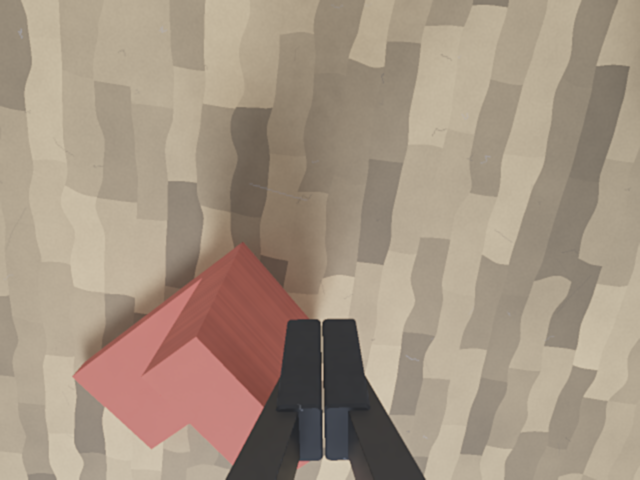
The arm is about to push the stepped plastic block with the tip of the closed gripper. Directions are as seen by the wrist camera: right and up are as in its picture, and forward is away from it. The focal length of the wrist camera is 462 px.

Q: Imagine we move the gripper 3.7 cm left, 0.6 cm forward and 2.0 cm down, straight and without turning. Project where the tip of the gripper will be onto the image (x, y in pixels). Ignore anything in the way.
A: (185, 410)

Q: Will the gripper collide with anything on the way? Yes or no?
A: Yes
